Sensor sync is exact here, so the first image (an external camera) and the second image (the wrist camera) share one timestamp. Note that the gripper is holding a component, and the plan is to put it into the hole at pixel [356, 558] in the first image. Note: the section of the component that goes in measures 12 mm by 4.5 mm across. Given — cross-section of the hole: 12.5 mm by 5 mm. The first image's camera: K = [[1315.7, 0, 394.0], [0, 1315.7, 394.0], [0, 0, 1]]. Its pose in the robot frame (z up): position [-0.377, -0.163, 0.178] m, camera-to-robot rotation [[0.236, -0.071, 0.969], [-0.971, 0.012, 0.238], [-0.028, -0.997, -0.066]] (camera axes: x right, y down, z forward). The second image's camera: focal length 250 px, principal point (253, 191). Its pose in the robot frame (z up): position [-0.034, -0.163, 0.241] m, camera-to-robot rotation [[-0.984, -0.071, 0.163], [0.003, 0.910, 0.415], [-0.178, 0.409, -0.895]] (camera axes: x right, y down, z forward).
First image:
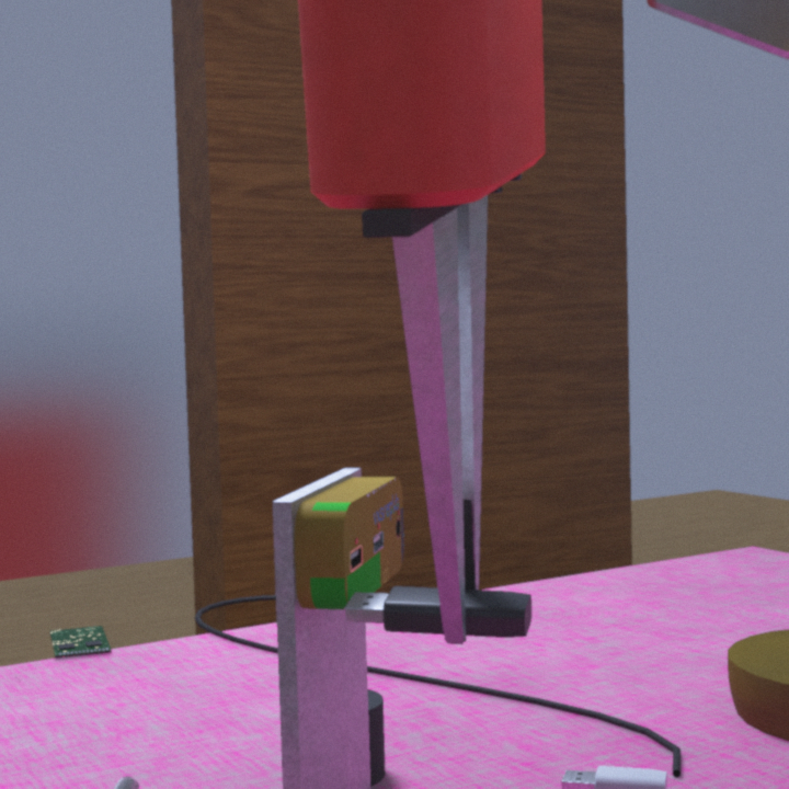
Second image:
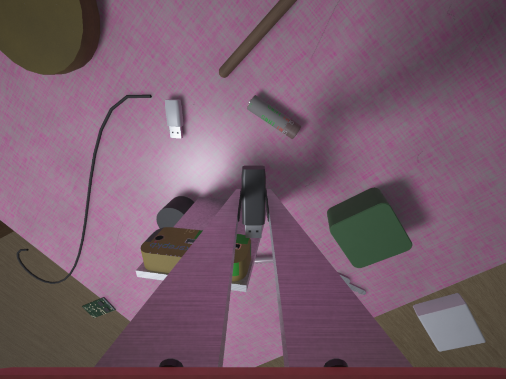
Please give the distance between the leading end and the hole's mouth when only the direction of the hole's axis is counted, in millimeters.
2
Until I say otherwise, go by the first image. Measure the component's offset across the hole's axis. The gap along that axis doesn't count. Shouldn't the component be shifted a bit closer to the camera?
No
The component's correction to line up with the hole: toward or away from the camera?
Away
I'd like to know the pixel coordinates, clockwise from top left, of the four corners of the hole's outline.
(350, 554), (361, 546), (361, 562), (350, 570)
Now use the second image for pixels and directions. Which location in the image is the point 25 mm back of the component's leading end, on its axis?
(253, 206)
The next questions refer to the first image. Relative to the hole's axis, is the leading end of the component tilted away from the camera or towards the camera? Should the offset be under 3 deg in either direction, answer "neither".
neither
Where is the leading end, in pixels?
(349, 606)
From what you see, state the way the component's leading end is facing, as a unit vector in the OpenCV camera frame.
[-0.97, -0.01, 0.24]
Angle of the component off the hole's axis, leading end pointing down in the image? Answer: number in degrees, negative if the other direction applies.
-1
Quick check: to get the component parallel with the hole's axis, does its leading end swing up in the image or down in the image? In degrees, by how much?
1 deg down
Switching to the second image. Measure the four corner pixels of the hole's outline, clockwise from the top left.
(223, 242), (240, 244), (239, 248), (221, 246)
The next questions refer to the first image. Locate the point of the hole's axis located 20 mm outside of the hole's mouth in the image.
(419, 559)
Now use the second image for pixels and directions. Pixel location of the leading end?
(253, 236)
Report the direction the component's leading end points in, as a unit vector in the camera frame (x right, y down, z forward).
[0.00, 0.92, 0.40]
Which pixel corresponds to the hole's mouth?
(231, 245)
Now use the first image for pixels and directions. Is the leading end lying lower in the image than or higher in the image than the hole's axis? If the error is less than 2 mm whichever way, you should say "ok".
Lower
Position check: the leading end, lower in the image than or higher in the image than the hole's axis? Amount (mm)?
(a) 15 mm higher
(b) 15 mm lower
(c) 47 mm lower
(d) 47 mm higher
b
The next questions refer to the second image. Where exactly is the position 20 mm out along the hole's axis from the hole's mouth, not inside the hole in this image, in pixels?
(230, 221)
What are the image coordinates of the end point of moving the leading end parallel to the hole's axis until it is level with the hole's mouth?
(253, 238)
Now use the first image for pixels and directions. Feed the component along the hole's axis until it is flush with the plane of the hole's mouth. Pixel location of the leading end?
(345, 606)
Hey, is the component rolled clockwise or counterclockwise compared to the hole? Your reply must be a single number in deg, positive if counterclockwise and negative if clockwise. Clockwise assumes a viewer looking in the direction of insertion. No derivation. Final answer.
+10
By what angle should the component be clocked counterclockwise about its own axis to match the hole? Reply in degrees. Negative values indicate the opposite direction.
-10
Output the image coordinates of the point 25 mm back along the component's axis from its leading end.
(432, 610)
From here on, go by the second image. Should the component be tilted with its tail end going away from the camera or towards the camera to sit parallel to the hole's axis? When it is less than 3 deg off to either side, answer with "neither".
neither
